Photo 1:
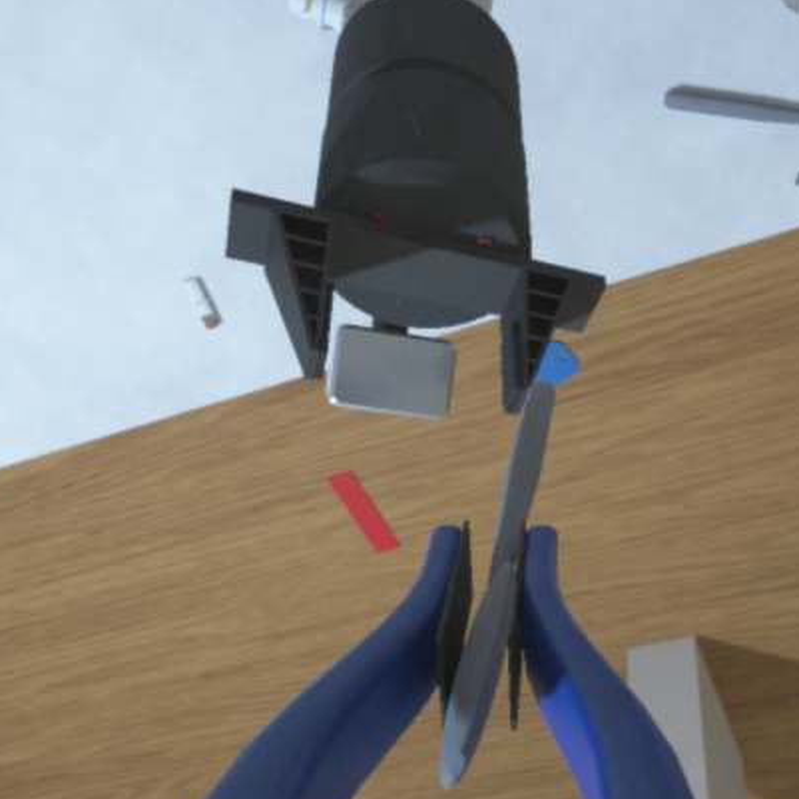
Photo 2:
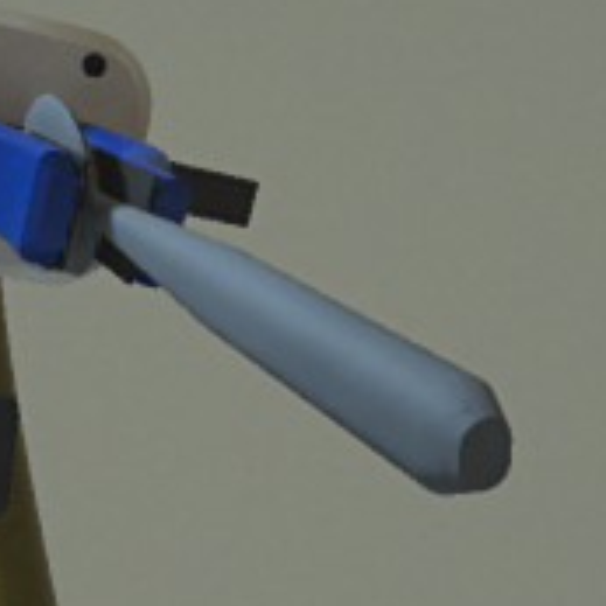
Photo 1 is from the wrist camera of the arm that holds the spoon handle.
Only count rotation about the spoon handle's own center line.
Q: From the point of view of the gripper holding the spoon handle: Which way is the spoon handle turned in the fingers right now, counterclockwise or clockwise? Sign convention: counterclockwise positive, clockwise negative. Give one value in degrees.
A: -18

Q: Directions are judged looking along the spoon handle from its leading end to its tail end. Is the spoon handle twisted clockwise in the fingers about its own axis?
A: No

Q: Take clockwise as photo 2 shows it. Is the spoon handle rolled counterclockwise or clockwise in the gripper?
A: Counterclockwise
